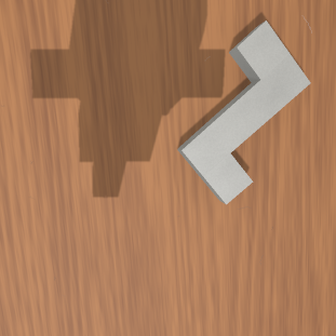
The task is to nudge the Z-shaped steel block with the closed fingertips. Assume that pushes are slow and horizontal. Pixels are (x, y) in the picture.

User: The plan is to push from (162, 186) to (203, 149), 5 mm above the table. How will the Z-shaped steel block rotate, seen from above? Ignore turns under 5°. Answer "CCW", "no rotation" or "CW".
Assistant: no rotation
